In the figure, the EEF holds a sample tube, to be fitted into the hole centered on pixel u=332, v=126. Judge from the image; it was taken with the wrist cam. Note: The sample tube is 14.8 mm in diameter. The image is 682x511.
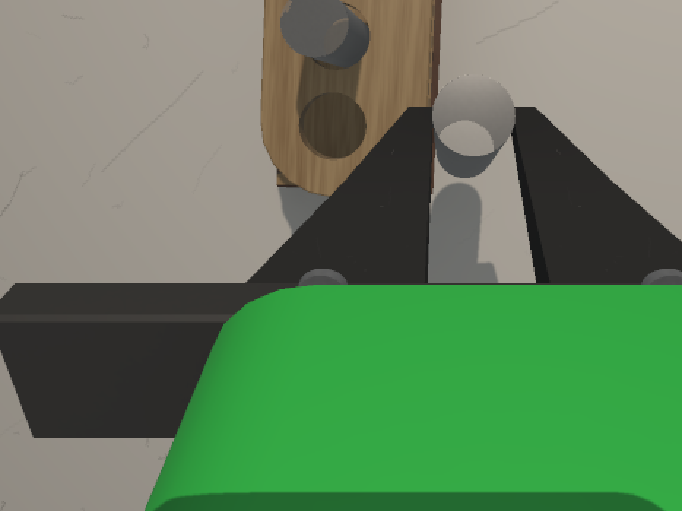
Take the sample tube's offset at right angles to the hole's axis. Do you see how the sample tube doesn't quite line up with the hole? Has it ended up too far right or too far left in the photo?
It's ended up too far right.
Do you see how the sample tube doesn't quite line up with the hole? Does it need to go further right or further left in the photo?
It needs to go further left.
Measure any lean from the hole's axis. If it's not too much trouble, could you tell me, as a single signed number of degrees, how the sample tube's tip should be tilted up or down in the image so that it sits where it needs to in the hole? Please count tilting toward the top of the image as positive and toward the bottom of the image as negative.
+11°
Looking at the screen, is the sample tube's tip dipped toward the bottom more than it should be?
Yes
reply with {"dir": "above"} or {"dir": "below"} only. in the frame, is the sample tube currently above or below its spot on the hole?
{"dir": "below"}
